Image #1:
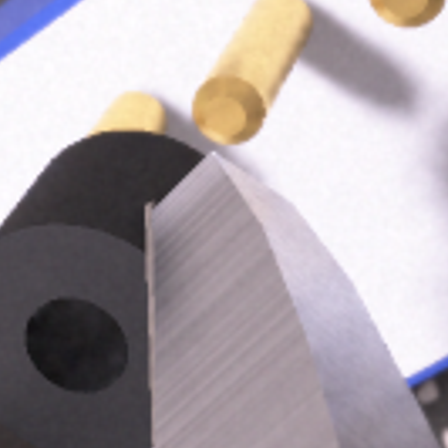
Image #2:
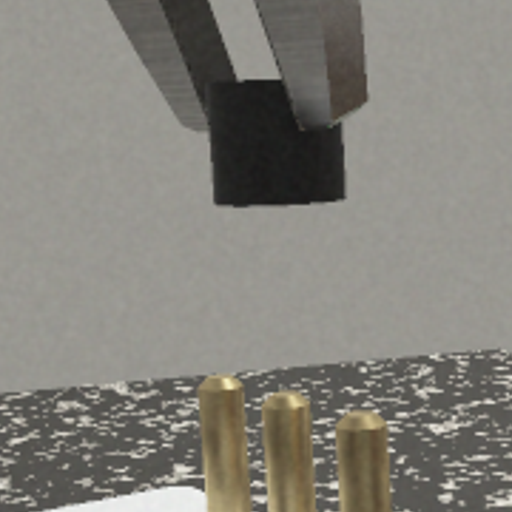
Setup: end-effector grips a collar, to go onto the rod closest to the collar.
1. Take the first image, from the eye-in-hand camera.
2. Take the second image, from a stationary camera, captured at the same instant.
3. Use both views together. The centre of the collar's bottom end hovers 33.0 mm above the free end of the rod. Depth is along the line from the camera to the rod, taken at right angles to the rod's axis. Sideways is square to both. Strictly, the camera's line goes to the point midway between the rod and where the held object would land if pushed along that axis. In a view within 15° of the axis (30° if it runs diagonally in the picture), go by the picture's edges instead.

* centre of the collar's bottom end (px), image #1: (140, 238)
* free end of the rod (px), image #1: (224, 116)
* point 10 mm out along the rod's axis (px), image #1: (203, 152)
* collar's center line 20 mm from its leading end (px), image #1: (77, 344)
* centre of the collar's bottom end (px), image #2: (280, 201)
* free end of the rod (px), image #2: (285, 393)
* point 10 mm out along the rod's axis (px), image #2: (281, 336)
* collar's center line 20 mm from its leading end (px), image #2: (273, 82)
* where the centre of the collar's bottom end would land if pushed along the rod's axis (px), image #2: (292, 392)
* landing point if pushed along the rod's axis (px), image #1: (219, 106)
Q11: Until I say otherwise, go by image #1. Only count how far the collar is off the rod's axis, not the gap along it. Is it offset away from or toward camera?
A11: Toward
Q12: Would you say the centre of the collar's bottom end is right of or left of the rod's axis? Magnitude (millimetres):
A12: left, 1.1 mm
